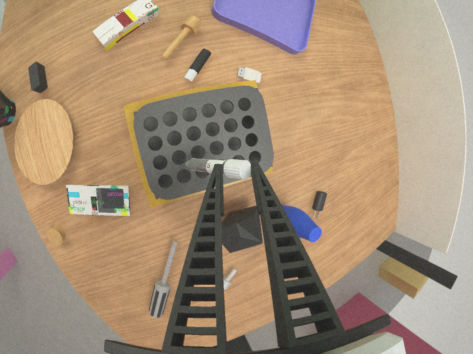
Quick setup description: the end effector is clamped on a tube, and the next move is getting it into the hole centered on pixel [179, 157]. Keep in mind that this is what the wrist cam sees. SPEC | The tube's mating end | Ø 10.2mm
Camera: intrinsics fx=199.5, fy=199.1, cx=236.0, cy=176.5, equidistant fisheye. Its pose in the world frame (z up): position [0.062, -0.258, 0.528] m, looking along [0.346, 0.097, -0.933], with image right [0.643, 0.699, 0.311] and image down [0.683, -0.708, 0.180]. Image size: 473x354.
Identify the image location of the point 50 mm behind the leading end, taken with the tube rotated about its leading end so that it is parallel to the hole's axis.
[191, 172]
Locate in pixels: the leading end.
[186, 163]
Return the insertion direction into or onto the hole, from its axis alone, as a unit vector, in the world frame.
[0.00, 0.00, -1.00]
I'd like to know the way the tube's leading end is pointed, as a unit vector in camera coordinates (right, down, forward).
[-0.76, -0.11, 0.65]
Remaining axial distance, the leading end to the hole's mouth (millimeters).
Hard to tell from nearly end-on: roughly 2 to 22 mm. A side view would help.
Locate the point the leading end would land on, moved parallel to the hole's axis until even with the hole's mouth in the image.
[185, 162]
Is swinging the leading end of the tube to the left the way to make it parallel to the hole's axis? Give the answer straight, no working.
no
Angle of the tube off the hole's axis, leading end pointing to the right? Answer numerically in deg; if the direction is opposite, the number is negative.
-31
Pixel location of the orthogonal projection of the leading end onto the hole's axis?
[179, 158]
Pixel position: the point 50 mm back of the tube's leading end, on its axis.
[227, 168]
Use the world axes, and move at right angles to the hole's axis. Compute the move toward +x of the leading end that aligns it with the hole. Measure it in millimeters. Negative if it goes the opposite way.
-7.5
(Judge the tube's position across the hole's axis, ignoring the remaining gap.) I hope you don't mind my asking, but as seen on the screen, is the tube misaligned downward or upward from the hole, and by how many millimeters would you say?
Downward, 4.6 mm
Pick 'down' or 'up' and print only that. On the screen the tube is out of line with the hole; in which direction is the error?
down
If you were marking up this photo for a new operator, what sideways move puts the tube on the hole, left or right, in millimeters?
Left, 6.1 mm
